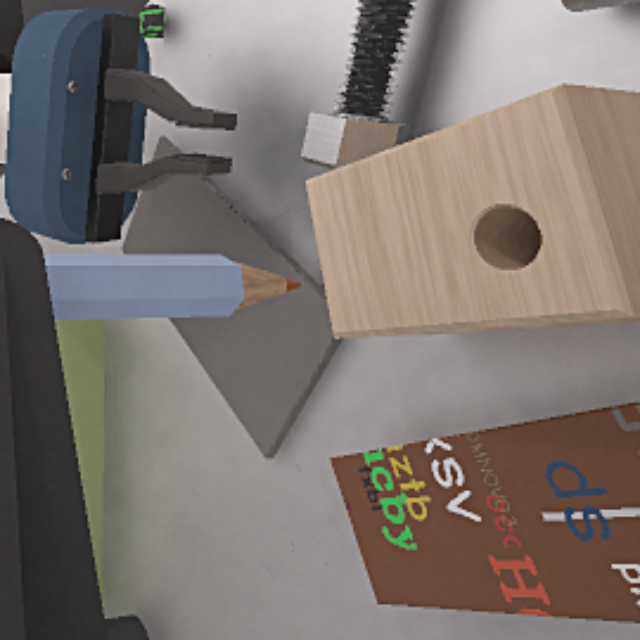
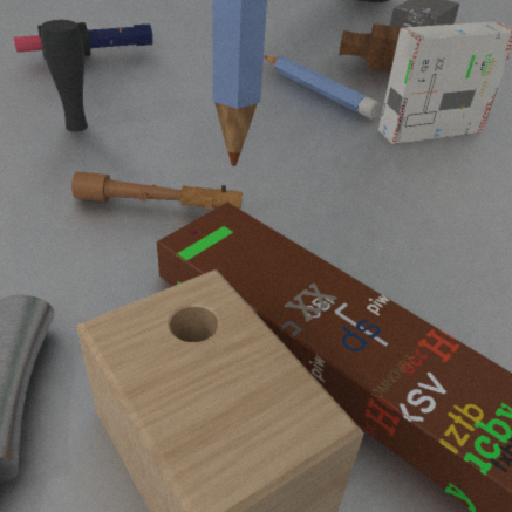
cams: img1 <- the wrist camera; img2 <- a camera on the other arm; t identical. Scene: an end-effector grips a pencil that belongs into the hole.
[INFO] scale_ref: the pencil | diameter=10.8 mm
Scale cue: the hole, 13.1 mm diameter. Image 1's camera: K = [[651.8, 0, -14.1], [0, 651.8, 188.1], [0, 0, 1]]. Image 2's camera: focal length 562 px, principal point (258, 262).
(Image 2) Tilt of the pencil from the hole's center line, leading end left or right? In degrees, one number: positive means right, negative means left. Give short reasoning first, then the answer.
Leading end at (233, 164)
30 mm back along its center line: (238, 22)
If it were straight, that would be at (238, 22)
The difference has a component of 0.1 px left
At about 5.48 px/mm, that's 0.1 / 5.48 = 0.0 mm
Its tail end leans asin(0.0 / 30) = 0° that way
Answer: 0

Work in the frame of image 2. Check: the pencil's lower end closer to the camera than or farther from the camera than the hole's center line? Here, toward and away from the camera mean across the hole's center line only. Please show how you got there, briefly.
Image 2: leading end at (233, 164), hole at (194, 322)
Image 1: leading end at (298, 284), hole at (504, 238)
Let g be the gap along the axis, d the offset away from image 2's camera, and s the offset to the right in image 2
s ≈ 9.5 mm
In image 2 it looks 33.8 mm out along the axis: 0.68 g + 0.74 d - 0.03 s = 33.8
In image 1 it looks 29.9 mm out along the axis: 0.57 g - 0.78 d + 0.26 s = 29.9
Solving: g = 49.2 mm, d = 0.8 mm
Answer: Farther
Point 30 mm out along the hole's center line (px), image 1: (389, 236)
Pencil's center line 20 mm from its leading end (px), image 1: (205, 285)
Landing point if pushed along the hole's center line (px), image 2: (228, 320)
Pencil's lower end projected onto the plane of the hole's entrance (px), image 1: (494, 283)
